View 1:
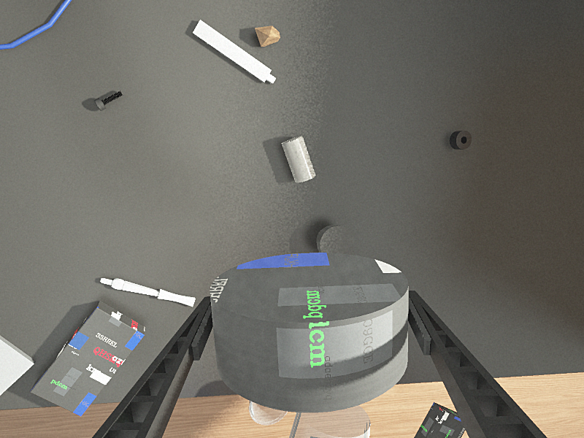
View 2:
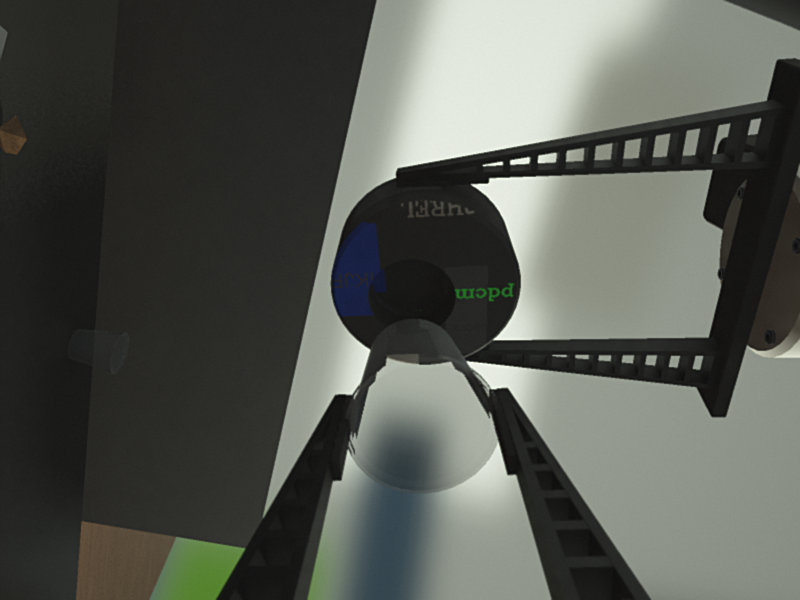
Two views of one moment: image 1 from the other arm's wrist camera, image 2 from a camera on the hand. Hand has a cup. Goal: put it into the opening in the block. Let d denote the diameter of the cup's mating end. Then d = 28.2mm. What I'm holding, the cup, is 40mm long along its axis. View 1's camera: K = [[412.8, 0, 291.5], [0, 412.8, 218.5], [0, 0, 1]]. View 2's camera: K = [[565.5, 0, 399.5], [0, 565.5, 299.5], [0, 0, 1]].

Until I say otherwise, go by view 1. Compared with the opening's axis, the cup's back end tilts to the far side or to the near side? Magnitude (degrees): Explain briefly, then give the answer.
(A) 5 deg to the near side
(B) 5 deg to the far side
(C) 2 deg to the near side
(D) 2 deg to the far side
Leading end at (334,413)
10 mm back along its center line: (329,437)
If it were straight, that would be at (334,436)
The difference has a component of 1.6 px to the near side
At about 1.83 px/mm, that's 1.6 / 1.83 = 0.9 mm
Its back end leans asin(0.9 / 10) = 5° that way, so its leading end points to the far side
Answer: A
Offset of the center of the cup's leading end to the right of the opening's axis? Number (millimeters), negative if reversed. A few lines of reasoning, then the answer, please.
Leading end at (334,413), opening at (316,347)
Gap along the axis ≈ 28.2 mm
Pushed straight in, it lands at (332,347)
Its miss has a component of 15.5 px right
Scale that way ≈ 2.67 px/mm
Offset = 15.5 / 2.67 = 5.8 mm
Answer: +5.8
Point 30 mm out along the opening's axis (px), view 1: (319,418)
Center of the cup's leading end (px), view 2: (412,359)
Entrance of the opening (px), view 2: (411,298)
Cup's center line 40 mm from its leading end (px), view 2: (423,428)
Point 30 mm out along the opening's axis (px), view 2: (411,348)
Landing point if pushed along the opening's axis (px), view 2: (413,311)
